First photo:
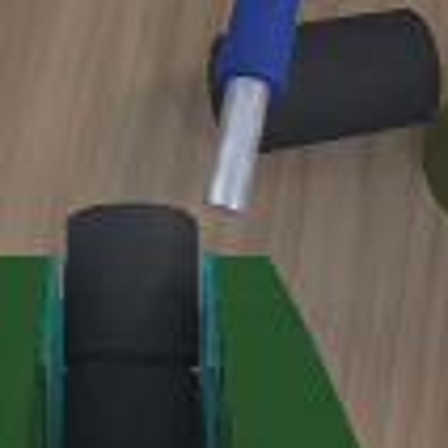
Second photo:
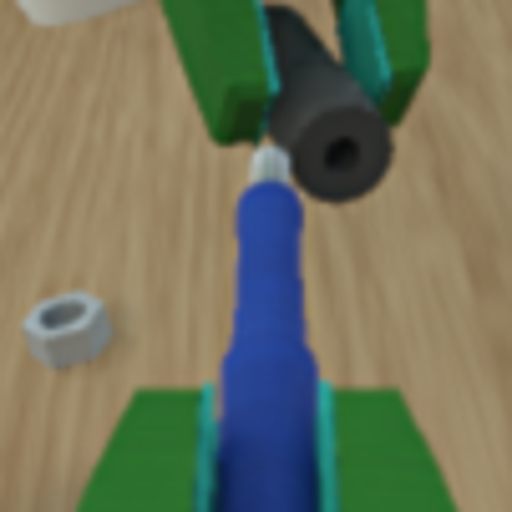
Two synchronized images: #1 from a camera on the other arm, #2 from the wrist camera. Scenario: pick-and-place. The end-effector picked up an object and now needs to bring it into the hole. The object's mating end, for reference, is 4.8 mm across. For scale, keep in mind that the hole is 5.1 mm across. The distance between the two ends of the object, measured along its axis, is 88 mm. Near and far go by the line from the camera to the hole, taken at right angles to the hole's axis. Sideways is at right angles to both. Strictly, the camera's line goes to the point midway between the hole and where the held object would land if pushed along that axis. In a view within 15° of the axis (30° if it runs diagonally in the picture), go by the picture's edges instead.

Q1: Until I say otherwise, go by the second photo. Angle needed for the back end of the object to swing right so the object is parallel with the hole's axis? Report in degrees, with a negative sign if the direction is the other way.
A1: 10

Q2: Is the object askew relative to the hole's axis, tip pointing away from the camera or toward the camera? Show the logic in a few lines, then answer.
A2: Tip at [270, 164]
50 mm back along its center line: [269, 362]
If it were straight, that would be at [384, 370]
The difference has a component of 58.9 px toward the camera
At about 8.39 px/mm, that's 58.9 / 8.39 = 7.0 mm
Its back end leans asin(7.0 / 50) = 8° that way, so its tip points away from the camera
Final answer: away

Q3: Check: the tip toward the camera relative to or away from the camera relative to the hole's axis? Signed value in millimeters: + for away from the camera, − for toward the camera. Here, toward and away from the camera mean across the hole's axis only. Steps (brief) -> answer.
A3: The second photo: tip at [270, 164], hole at [342, 155]
The first photo: tip at [222, 210], hole at [131, 220]
Let g be the gap along the axis, d the offset away from the second photo's camera, and s the offset to the right in the second photo
s ≈ -8.5 mm
In the second photo it looks -4.2 mm out along the axis: 0.48 g + 0.88 d + 0.04 s = -4.2
In the first photo it looks 1.1 mm out along the axis: 0.96 g - 0.23 d + 0.13 s = 1.1
Solving: g = 1.1 mm, d = -5.0 mm
Final answer: -5.0

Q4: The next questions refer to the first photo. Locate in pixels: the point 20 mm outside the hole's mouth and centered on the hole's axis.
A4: [131, 47]

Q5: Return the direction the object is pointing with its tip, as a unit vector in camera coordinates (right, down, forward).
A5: [-0.23, 0.93, -0.29]

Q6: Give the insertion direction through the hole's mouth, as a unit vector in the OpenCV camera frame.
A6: [0.00, 0.94, -0.33]

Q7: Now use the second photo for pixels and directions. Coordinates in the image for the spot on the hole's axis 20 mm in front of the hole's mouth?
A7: [387, 223]

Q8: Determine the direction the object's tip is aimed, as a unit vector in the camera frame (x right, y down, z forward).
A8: [-0.02, -0.43, 0.90]

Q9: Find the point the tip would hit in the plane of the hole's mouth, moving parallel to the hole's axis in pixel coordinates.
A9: [268, 161]

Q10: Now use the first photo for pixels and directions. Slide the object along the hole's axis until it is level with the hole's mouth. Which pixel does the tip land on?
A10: [222, 219]
